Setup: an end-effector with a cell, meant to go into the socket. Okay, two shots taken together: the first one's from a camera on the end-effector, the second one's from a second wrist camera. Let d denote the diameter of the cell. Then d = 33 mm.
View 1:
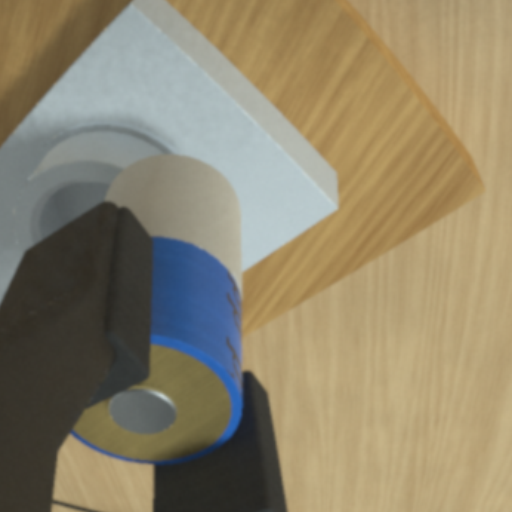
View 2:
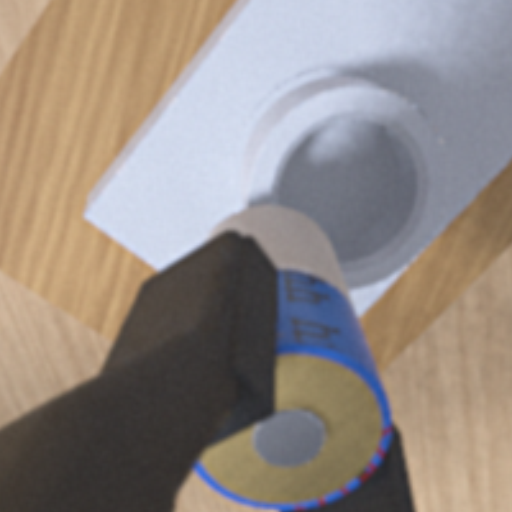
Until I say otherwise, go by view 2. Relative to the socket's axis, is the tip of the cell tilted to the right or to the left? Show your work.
Tip at [266, 272]
50 mm back along its center line: [283, 395]
If it were straight, that would be at [313, 382]
The difference has a component of 30.3 px to the left
At about 5.78 px/mm, that's 30.3 / 5.78 = 5.2 mm
Its rear end leans asin(5.2 / 50) = 6° that way, so its tip points to the right
=> right

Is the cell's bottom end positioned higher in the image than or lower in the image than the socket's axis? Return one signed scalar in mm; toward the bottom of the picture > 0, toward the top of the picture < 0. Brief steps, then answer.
Tip at [266, 272], socket at [350, 196]
Gap along the axis ≈ 6.2 mm
Pushed straight in, it lands at [261, 263]
Its miss has a component of 61.8 px toward the bottom of the picture
Scale that way ≈ 4.04 px/mm
Offset = 61.8 / 4.04 = 15.3 mm
=> 15.3

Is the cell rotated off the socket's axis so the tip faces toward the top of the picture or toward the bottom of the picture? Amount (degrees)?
up, 2 deg
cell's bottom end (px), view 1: [172, 214]
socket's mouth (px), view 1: [97, 240]
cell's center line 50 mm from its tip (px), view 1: [150, 361]
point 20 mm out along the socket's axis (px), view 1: [75, 288]
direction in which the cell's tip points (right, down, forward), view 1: [0.10, -0.66, 0.75]
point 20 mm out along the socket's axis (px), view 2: [376, 222]
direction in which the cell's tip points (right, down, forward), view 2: [-0.08, -0.52, 0.85]
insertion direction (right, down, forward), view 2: [-0.18, -0.48, 0.86]
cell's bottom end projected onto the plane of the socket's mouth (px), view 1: [176, 201]

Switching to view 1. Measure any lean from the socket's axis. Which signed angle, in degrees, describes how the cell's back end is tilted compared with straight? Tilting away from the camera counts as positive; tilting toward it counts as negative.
-4°

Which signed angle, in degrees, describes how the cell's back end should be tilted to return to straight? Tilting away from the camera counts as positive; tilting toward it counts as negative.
+4°

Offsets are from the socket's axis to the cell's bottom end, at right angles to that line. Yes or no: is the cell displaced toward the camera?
Yes
